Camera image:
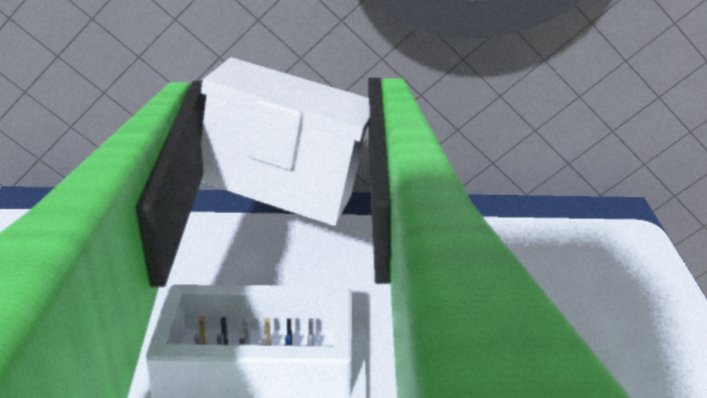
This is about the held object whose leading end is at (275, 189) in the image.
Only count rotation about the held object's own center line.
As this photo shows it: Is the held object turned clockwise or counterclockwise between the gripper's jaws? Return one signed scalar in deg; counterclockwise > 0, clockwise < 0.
-15

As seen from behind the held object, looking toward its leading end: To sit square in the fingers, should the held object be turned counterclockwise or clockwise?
Counterclockwise

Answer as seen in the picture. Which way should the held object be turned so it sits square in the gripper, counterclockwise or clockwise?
Counterclockwise

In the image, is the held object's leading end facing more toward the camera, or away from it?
Away
